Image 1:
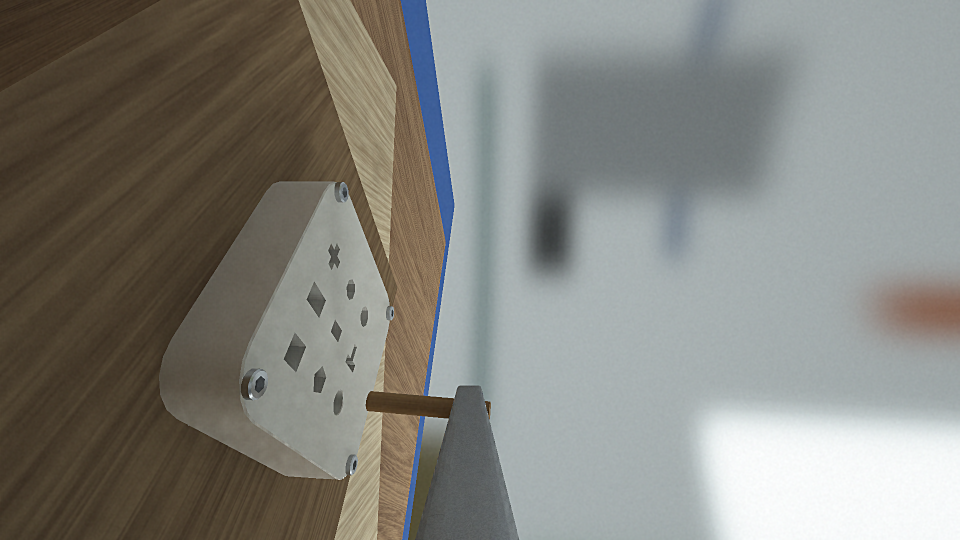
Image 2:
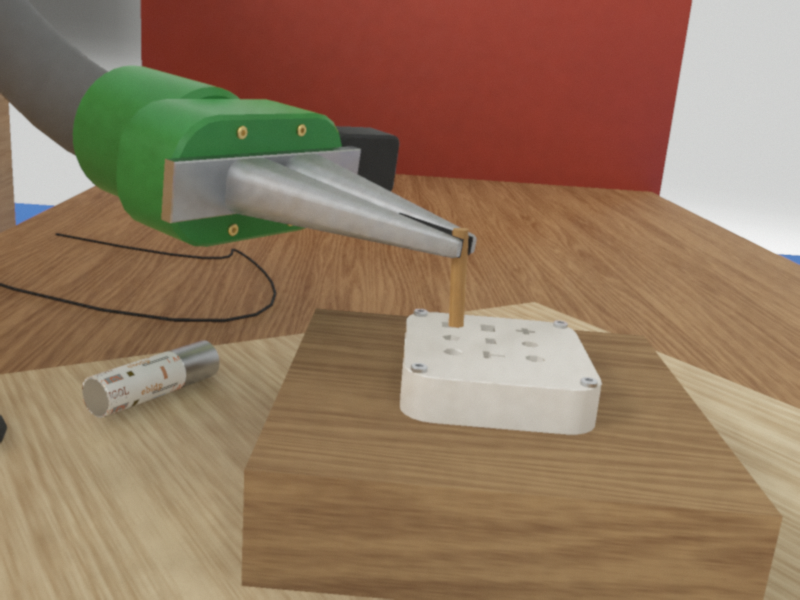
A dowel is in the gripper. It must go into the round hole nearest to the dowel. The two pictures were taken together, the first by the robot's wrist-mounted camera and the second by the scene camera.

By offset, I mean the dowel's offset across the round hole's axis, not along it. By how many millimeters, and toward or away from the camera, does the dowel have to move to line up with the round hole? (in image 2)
1.4 mm toward the camera.
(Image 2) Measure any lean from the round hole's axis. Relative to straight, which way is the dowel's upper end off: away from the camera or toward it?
Its upper end is off away from the camera.
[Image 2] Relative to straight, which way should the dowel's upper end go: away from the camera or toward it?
Its upper end should go toward the camera.
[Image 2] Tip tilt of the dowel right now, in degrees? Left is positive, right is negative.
-3°
